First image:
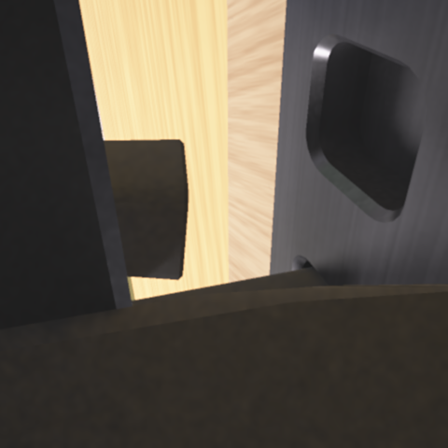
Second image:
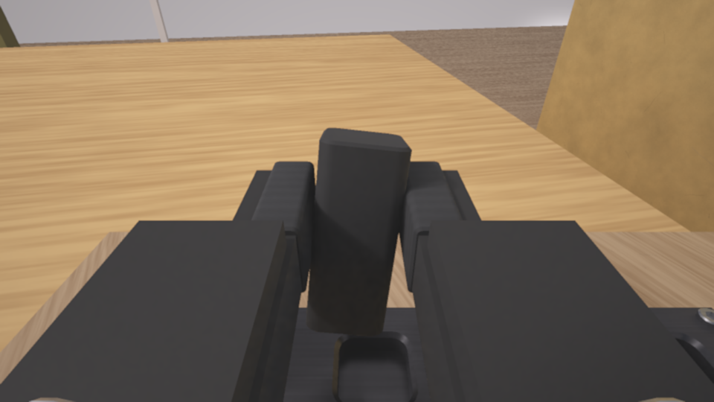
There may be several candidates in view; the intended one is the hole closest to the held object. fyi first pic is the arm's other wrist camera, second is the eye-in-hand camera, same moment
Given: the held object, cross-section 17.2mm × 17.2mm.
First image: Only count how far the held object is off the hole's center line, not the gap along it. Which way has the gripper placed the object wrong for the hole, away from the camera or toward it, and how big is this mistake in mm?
Away from the camera, 4.1 mm.
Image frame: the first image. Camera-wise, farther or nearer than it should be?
Farther
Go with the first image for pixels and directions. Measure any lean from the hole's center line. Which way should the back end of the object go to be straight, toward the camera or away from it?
Toward the camera, by 8°.
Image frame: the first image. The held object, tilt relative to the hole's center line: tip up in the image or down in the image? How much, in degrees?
Down, 14°
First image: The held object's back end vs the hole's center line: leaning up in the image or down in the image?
Up
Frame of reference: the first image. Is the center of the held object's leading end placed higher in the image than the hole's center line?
No
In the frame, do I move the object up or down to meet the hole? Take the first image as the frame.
up
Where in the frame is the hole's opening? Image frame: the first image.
(353, 126)
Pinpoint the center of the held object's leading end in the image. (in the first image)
(183, 208)
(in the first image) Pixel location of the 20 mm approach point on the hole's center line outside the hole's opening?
(204, 159)
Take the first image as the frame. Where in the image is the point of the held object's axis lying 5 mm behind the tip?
(149, 207)
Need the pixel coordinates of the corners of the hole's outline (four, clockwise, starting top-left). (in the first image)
(320, 37), (424, 84), (390, 225), (307, 154)
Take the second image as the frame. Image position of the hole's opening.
(374, 366)
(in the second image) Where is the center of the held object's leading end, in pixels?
(344, 311)
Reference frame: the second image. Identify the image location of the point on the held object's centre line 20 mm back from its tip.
(353, 234)
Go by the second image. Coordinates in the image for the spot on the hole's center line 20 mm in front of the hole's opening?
(376, 319)
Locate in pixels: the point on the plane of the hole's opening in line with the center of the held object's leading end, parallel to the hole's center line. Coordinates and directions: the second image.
(346, 368)
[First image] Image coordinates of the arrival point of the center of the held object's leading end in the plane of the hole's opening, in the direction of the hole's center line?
(347, 174)
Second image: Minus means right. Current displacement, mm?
7.5 mm
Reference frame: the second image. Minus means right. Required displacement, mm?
-7.5 mm
